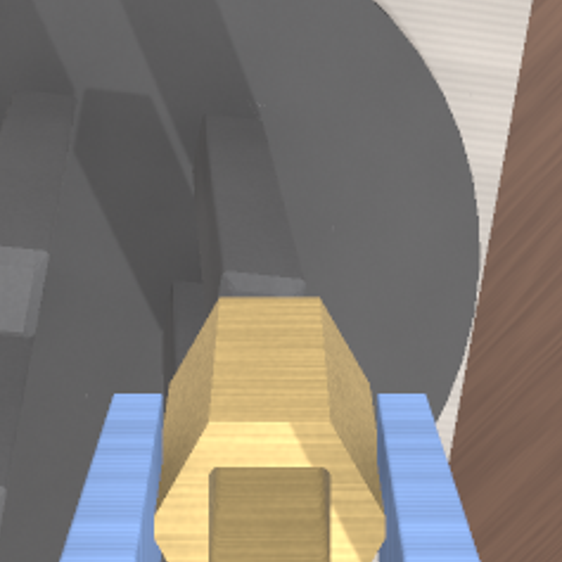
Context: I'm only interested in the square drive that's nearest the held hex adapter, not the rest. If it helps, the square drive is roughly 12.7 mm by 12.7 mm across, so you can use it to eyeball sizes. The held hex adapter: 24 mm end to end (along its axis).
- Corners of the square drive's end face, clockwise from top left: [229, 285], [300, 293], [287, 363], [216, 356]
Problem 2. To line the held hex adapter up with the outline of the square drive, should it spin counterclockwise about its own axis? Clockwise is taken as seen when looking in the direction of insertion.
No
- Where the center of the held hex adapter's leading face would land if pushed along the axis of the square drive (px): [257, 313]
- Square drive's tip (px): [258, 324]
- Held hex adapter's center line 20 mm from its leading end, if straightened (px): [291, 505]
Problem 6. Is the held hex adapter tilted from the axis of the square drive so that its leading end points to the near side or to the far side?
Far side
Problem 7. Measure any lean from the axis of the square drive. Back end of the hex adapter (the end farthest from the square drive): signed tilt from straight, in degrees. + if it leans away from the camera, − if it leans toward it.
-2.6°
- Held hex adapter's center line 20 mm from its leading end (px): [269, 502]
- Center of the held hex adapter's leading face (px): [269, 382]
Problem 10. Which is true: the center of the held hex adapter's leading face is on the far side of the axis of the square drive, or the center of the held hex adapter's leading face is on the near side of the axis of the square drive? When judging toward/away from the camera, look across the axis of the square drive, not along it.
Near side
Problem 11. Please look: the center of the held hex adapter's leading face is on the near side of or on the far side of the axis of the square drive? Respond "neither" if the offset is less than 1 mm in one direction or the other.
Near side
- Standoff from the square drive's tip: 14.8 mm
